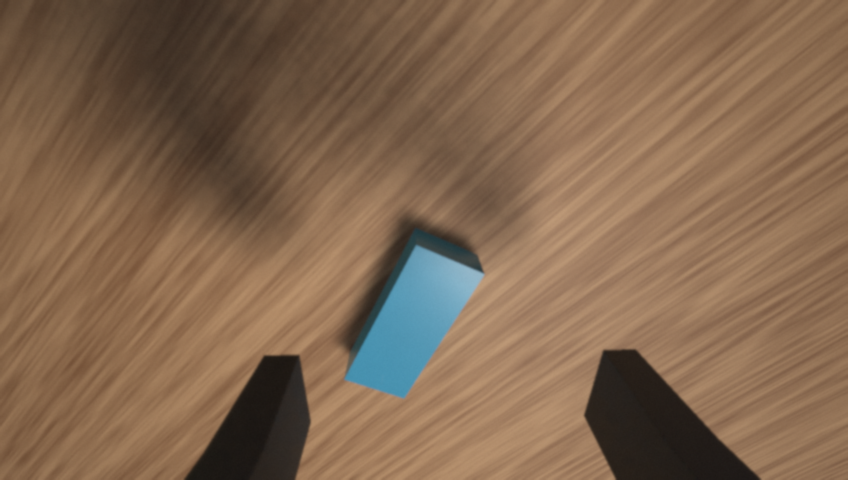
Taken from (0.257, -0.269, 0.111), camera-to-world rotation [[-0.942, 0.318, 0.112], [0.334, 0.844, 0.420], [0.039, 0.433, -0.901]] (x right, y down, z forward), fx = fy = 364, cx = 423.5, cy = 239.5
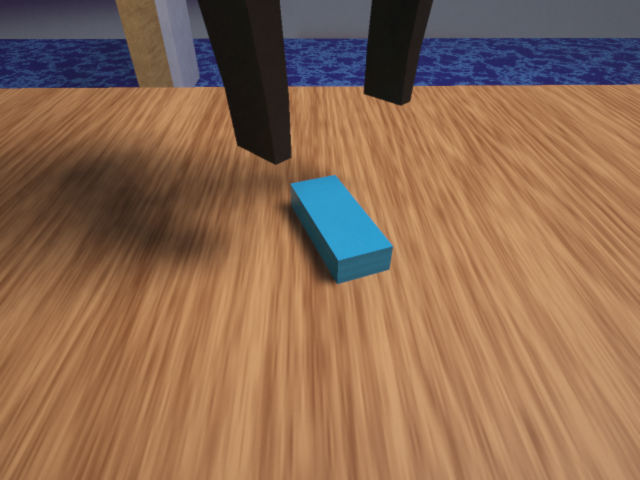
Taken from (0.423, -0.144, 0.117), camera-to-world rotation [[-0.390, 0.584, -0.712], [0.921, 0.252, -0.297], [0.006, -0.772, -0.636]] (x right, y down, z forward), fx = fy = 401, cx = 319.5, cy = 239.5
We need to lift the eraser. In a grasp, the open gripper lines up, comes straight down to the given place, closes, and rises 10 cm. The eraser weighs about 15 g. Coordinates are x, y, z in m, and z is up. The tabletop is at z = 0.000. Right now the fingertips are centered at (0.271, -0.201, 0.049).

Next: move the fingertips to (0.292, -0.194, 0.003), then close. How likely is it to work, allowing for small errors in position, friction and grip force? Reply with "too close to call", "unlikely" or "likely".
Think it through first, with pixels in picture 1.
Open fingertips: (295, 317) and (482, 315)
Their height above the table: 0.003 m
Way in: clear.
The fingers overlap it by 0.010 m from their tips.
Width at the pads: 0.031 m
Once gripped, the pads press on it head-on.
Weight: about 15 g
Center of mass: (409, 318), 0.002 m horizontally from the middle of where it's gripped
The pads can hold that.
Answer: likely
